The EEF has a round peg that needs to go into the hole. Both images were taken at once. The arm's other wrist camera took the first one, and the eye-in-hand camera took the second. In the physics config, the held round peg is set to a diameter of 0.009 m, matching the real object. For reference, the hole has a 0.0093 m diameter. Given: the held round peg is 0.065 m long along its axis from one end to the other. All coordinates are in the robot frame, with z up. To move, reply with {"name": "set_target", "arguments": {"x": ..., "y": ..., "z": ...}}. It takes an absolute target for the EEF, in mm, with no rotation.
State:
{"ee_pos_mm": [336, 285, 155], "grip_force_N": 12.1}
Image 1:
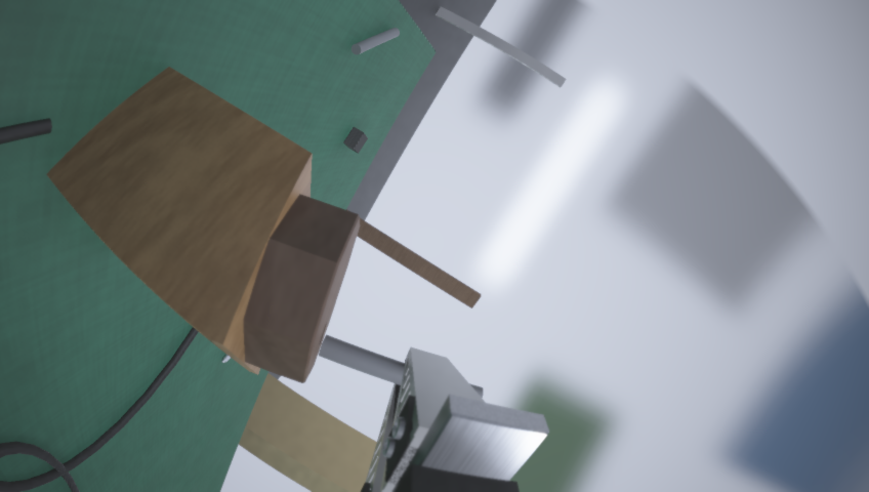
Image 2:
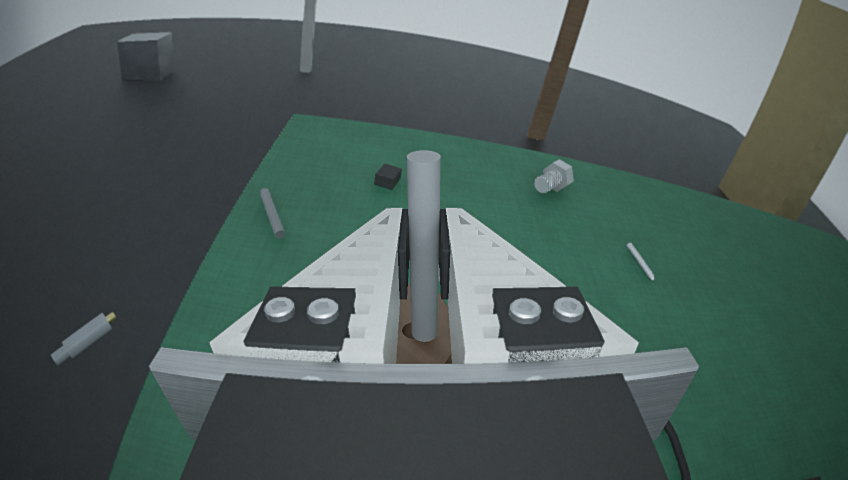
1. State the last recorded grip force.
12.1 N

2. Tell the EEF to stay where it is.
{"name": "set_target", "arguments": {"x": 336, "y": 285, "z": 155}}
